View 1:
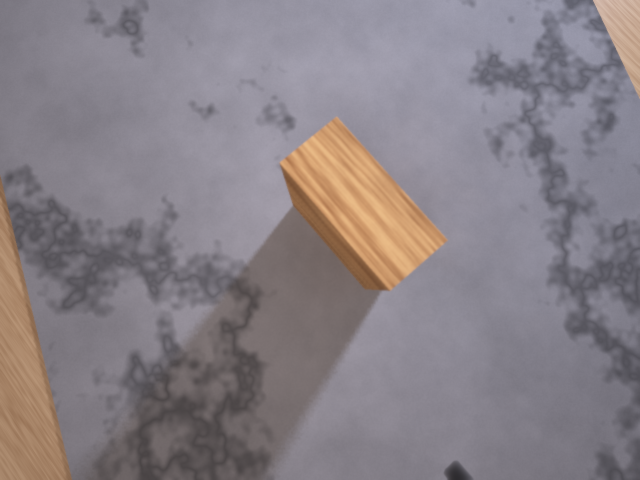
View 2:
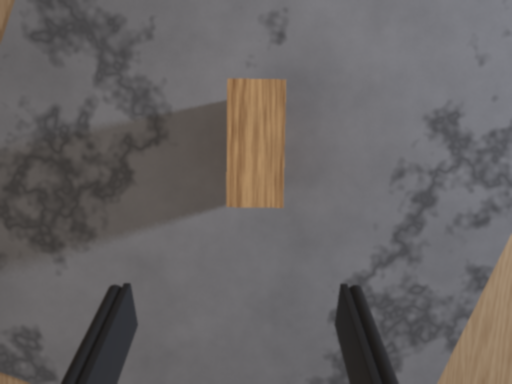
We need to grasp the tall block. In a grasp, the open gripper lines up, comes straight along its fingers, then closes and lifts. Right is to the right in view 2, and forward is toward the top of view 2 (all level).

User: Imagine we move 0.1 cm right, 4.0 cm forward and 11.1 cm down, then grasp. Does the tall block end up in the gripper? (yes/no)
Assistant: yes

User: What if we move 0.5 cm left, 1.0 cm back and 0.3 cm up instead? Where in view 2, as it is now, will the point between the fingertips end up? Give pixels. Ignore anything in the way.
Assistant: (217, 341)

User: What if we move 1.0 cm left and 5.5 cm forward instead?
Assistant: (198, 108)

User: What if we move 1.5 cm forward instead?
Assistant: (234, 253)

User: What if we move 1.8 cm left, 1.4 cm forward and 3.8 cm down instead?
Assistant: (193, 228)
